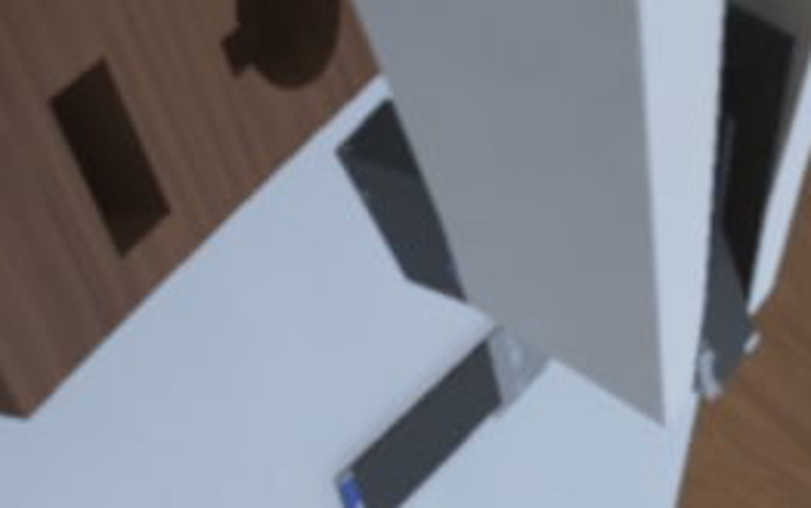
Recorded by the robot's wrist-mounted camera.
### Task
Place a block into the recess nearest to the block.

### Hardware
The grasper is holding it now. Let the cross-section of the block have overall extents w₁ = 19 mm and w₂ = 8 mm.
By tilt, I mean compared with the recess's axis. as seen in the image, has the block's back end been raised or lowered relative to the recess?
it's been lowered.
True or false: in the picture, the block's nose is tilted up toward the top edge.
True
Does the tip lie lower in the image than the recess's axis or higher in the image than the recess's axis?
Lower
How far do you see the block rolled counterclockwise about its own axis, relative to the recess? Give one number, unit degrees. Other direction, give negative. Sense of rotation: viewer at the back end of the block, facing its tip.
12
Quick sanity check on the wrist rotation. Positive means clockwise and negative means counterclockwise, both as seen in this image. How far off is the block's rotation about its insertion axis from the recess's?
-12°
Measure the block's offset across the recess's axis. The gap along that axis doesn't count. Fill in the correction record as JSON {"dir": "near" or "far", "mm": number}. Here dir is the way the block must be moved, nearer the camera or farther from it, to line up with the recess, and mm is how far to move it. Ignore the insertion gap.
{"dir": "near", "mm": 6.4}
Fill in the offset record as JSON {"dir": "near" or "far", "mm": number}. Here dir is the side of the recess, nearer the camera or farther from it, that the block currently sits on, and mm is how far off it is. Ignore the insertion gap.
{"dir": "far", "mm": 6.4}
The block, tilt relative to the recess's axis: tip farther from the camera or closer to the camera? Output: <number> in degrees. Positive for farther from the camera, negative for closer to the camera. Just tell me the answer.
9
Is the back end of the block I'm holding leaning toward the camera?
Yes.
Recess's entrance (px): [112, 158]
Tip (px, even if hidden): [391, 190]
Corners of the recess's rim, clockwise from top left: [46, 100], [104, 55], [172, 211], [120, 260]
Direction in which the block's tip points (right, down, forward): [-0.76, -0.28, 0.58]
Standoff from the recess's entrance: 34.9 mm
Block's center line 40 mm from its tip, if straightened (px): [755, 198]
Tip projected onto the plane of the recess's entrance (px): [151, 187]
